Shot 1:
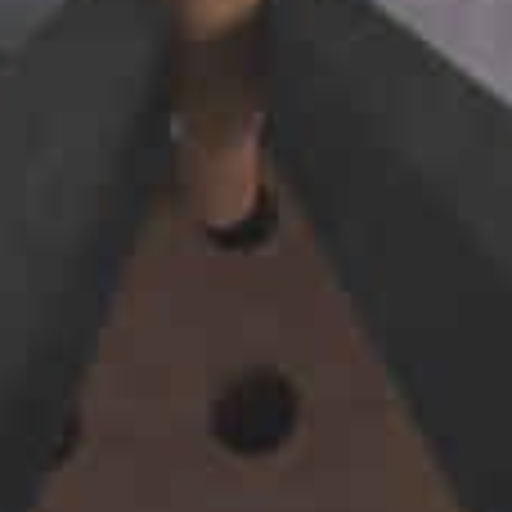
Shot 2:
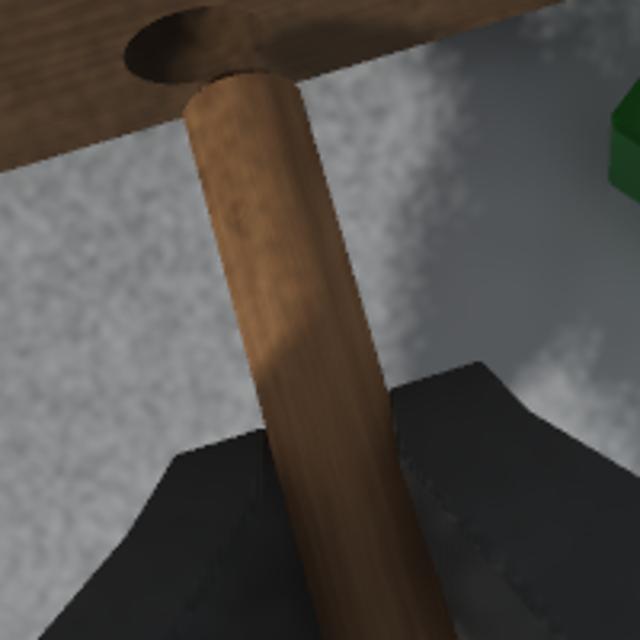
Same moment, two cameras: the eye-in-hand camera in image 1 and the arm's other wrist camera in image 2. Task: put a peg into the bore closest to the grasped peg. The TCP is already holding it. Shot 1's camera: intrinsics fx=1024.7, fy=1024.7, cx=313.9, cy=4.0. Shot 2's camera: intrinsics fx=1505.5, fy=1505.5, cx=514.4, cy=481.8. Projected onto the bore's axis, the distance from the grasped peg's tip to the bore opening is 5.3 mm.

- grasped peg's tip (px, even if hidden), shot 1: [221, 198]
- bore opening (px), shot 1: [238, 215]
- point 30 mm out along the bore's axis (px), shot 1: [234, 106]
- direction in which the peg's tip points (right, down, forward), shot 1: [-0.05, 0.57, 0.82]
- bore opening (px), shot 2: [195, 46]
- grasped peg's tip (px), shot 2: [239, 93]
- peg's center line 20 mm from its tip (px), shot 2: [295, 297]
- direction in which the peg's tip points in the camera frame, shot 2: [-0.29, -0.92, 0.26]
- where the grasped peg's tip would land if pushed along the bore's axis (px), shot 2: [223, 39]
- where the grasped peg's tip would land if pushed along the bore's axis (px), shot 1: [222, 215]
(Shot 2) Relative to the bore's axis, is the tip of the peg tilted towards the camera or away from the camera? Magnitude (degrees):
5° away
